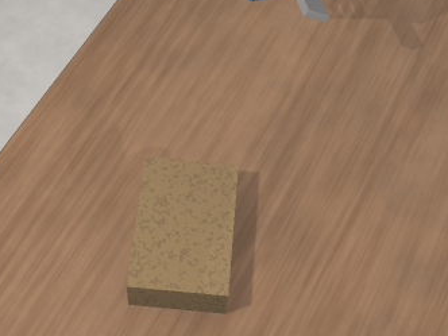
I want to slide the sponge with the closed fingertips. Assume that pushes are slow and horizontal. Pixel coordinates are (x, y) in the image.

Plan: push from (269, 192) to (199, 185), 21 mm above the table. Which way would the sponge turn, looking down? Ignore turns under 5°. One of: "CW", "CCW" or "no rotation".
CCW

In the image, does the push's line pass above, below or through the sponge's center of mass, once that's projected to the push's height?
Above it

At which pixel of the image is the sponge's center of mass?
(184, 233)

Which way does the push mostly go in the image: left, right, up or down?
left
